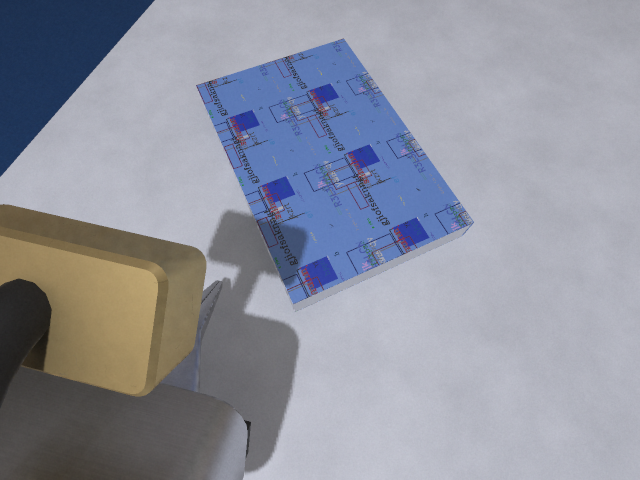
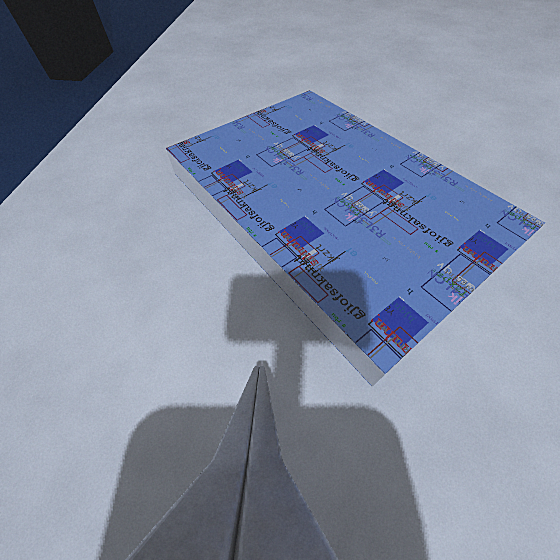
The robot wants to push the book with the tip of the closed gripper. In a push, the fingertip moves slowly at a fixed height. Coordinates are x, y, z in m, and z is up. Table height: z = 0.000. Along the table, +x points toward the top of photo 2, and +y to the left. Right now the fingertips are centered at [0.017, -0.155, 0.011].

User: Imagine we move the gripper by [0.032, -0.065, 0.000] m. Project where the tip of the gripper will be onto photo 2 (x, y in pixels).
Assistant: [391, 305]

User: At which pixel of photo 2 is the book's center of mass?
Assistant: [331, 195]

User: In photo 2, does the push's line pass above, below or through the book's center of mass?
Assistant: Below it

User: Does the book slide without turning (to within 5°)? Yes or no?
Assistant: No

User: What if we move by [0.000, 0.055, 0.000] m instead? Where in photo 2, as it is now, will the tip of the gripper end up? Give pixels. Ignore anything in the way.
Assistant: [135, 369]

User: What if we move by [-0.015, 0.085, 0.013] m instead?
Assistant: [33, 399]
